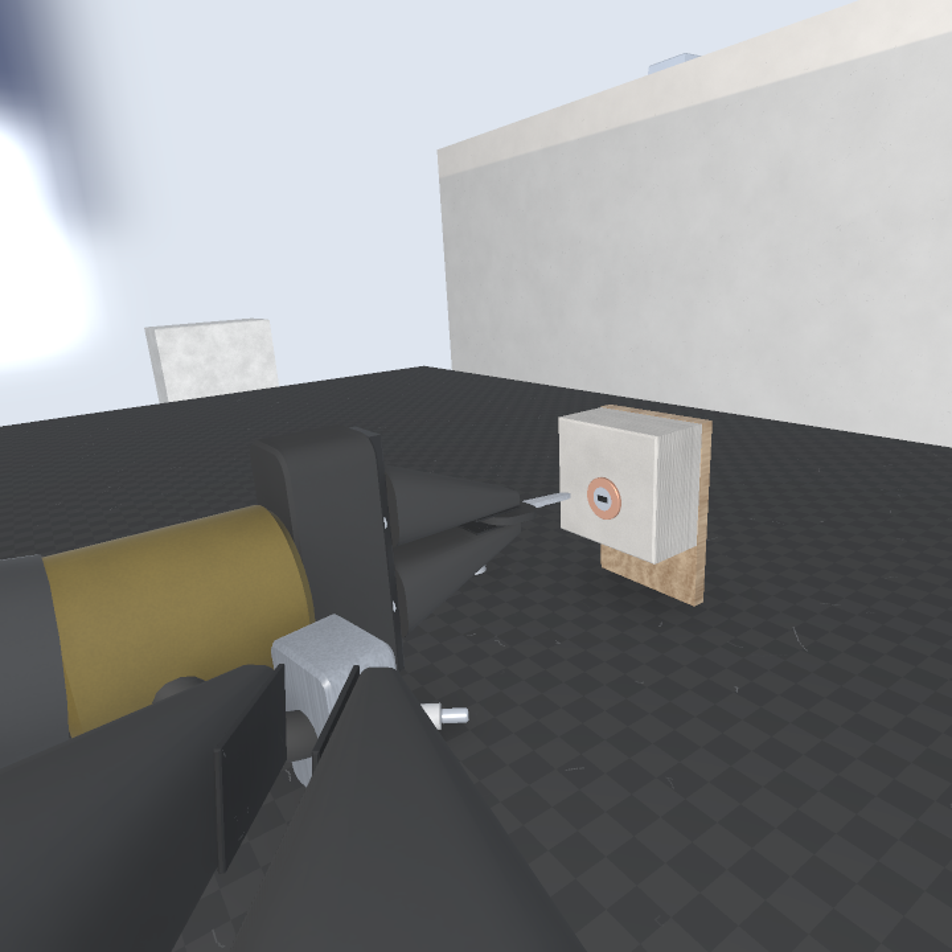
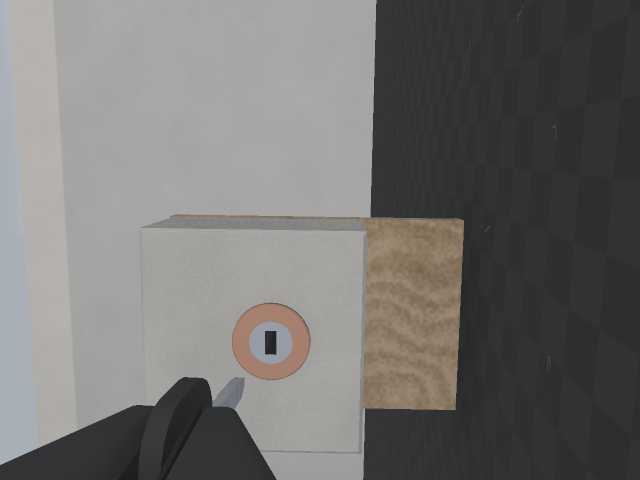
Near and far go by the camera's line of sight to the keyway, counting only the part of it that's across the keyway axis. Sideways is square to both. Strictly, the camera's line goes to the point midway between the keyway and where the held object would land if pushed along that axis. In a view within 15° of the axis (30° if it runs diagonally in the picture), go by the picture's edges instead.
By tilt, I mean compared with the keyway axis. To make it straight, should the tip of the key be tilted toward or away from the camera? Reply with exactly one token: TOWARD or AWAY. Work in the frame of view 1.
TOWARD
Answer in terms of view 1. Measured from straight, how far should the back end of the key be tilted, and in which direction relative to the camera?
4°, away from the camera
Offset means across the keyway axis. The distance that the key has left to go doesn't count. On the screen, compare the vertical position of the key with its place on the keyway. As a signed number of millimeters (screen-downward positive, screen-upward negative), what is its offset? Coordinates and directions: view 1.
-6.8 mm
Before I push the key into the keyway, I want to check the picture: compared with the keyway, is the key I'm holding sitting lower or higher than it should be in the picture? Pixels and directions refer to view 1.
higher
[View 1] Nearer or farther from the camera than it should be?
farther
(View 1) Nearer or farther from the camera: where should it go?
nearer
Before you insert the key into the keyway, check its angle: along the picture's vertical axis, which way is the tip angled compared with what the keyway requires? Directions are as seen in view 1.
Down
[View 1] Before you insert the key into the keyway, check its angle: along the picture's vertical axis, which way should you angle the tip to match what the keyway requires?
Up
